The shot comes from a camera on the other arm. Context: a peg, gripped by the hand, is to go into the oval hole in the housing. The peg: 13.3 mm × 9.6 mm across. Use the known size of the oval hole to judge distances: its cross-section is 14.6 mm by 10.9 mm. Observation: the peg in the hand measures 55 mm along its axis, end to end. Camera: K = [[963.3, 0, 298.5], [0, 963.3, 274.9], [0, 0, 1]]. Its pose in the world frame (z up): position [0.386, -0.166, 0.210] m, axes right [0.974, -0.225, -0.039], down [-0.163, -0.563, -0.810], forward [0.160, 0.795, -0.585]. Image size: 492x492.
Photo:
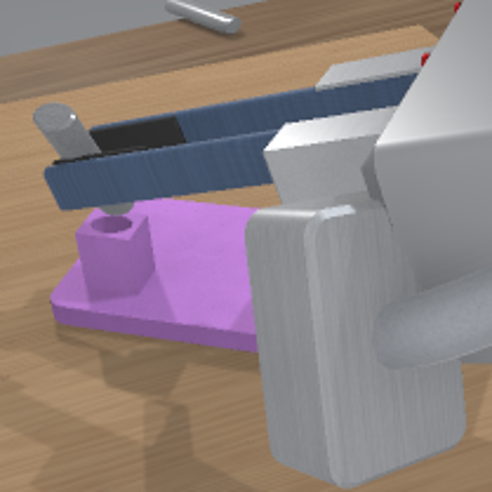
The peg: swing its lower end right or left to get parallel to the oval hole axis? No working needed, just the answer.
left

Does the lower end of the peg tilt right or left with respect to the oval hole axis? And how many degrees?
14° right

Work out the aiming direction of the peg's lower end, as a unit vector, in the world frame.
[0.24, 0.46, -0.86]

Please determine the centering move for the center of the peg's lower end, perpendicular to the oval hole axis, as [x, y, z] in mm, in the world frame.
[-2.9, 1.5, 0.0]

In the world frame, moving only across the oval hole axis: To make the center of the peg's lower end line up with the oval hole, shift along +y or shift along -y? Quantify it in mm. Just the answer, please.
2 mm +y

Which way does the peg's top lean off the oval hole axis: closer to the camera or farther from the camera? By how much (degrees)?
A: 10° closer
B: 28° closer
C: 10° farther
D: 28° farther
B

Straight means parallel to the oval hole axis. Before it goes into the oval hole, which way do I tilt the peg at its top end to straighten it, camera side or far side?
Far side

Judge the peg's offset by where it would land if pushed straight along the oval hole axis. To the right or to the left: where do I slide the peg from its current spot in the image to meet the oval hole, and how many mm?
To the left, 3 mm

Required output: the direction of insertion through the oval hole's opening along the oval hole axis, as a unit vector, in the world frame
[0.00, 0.00, -1.00]
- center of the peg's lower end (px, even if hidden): (116, 203)
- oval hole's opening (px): (111, 223)
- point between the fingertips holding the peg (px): (79, 167)
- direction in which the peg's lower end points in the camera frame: [0.16, 0.40, 0.90]
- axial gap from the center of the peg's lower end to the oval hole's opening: 8 mm
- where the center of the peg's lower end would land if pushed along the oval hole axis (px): (120, 224)
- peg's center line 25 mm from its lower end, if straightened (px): (105, 138)
